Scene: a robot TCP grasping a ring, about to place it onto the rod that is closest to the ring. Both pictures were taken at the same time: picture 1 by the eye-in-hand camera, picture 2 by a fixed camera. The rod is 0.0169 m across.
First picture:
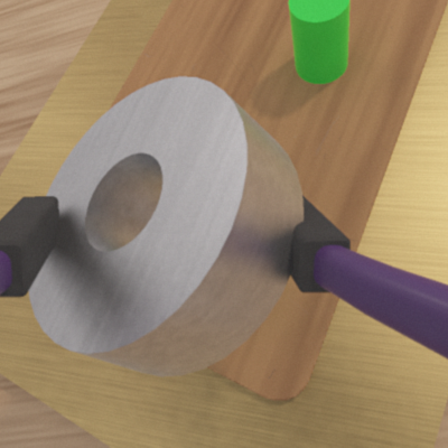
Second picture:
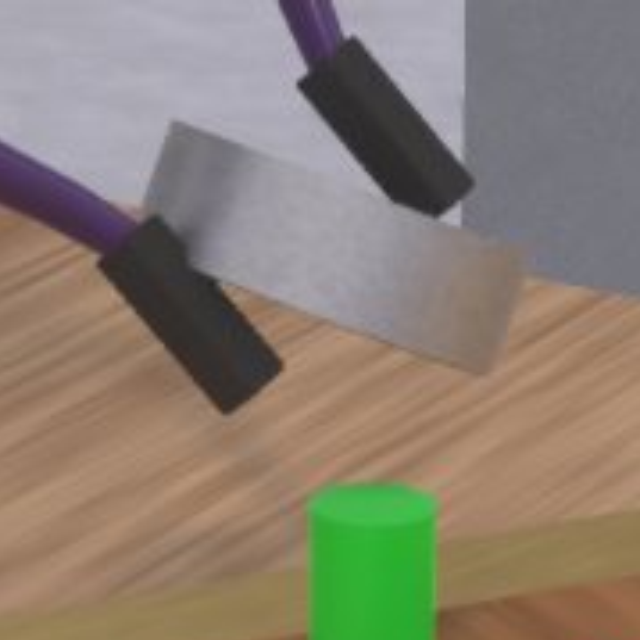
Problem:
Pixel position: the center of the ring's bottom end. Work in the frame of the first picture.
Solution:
(183, 237)
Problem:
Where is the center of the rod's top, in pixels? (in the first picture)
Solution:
(213, 224)
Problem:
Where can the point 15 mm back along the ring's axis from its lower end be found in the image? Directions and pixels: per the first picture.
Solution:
(130, 205)
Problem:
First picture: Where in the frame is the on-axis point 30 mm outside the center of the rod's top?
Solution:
(181, 171)
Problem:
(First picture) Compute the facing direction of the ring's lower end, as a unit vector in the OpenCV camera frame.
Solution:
[0.65, 0.46, 0.61]
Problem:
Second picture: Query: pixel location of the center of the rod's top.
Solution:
(373, 504)
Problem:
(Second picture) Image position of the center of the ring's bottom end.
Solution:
(310, 310)
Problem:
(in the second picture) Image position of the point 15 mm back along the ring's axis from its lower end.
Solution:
(348, 202)
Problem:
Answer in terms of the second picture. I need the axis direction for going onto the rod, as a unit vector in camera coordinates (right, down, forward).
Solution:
[-0.04, 0.90, 0.44]
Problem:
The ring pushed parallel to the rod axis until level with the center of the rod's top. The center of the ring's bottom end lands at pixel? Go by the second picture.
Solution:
(309, 484)
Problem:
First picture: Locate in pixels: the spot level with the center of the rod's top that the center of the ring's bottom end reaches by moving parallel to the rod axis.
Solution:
(210, 270)
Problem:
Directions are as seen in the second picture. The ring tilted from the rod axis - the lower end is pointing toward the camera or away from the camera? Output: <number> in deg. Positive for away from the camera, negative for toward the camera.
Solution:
-16
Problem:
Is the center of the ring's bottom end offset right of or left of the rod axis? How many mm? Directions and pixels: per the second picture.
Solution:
Left, 8.6 mm
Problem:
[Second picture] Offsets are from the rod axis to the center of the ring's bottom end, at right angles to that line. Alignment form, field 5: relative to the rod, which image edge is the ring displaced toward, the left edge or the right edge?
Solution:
Left edge
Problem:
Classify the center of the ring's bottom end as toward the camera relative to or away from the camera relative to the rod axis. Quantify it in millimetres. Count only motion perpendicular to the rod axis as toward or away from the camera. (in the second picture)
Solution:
Away, 7.5 mm
